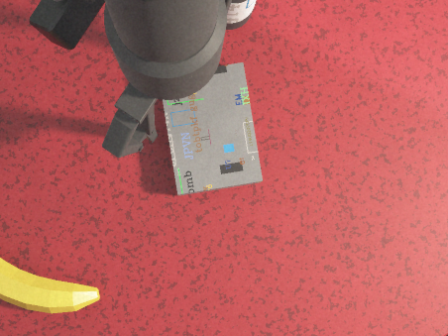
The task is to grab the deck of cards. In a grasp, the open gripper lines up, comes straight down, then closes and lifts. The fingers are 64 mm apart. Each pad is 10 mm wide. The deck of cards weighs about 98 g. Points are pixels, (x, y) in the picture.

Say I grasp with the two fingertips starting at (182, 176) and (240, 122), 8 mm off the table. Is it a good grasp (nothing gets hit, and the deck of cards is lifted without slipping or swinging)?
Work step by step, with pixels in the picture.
Way in: a finger hits the deck of cards at (237, 114).
Answer: No
